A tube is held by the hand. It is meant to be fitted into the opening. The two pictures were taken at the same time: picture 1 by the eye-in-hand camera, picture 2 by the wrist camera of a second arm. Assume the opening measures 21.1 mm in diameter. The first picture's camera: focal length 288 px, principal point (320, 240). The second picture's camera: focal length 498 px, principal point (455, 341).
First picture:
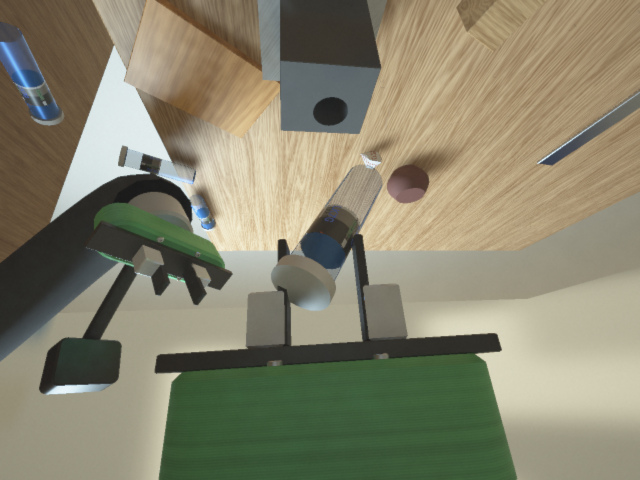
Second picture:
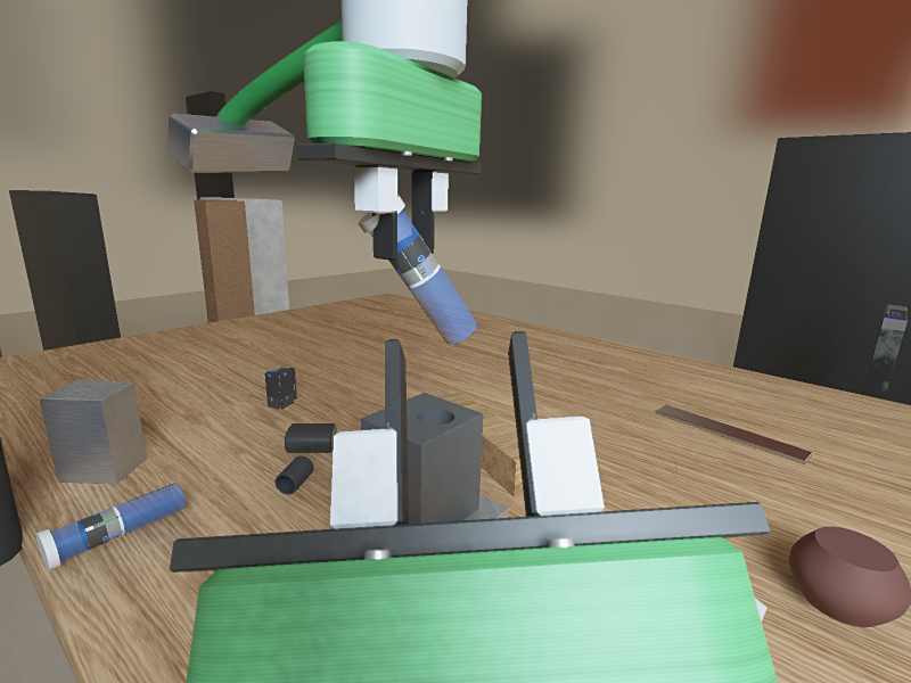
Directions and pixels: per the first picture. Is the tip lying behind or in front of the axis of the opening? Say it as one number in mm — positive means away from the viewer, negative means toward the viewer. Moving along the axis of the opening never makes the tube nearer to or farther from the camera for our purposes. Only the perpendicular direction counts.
+8.3
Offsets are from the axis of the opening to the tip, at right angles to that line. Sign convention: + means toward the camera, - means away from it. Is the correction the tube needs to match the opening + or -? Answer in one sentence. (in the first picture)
The correction is +.
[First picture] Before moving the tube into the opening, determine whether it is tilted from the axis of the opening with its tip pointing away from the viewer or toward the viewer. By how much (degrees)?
27° away
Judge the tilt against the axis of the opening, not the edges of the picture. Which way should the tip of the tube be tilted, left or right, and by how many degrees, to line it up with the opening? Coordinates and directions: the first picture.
Left, 22 degrees
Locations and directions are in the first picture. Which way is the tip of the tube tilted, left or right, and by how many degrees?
Right, 22 degrees
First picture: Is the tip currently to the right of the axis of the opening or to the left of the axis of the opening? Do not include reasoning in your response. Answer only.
Right
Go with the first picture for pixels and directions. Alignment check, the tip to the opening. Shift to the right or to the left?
Left
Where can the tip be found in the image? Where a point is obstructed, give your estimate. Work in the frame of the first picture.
(364, 180)
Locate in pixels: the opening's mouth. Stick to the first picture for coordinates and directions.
(330, 112)
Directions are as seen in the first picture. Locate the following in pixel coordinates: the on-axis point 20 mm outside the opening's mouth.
(333, 137)
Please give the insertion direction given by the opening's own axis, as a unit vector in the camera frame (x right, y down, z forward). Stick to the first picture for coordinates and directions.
[-0.06, -0.91, 0.41]
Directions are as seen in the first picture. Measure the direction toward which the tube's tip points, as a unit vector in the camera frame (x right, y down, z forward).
[0.40, -0.63, 0.67]
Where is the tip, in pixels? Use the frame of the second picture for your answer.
(462, 333)
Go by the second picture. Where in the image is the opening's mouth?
(436, 416)
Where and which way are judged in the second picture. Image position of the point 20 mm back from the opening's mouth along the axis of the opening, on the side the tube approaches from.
(436, 383)
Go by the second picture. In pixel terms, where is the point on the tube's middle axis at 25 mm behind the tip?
(438, 298)
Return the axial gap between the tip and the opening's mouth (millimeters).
46.0
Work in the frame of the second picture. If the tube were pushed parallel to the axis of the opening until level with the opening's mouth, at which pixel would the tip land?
(459, 409)
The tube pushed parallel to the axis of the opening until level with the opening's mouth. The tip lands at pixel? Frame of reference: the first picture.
(355, 118)
